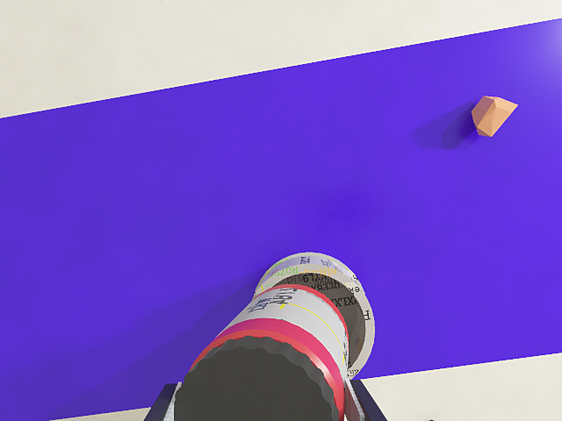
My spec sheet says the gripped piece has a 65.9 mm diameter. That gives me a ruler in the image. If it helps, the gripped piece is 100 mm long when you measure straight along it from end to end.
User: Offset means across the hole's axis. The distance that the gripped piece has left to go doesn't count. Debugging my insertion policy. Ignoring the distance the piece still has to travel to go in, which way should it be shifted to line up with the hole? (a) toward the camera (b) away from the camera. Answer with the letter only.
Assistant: a

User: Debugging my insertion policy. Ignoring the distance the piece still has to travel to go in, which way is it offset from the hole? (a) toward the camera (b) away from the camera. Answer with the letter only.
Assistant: b

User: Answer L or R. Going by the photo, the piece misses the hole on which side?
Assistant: L

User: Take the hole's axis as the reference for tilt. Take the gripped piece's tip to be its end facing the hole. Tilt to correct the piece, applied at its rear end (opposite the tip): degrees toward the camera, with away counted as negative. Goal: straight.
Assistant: 2°

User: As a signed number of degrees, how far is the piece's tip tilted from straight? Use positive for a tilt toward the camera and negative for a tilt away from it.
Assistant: +2°

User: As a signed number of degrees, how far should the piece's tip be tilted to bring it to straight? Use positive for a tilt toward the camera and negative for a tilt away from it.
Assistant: -2°

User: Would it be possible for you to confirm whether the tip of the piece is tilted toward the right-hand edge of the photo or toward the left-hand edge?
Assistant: It is tilted toward the right-hand edge.

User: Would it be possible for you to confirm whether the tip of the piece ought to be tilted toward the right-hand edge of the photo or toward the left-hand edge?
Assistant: It ought to be tilted toward the left-hand edge.

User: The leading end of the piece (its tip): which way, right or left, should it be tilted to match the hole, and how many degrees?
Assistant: Left, 7°
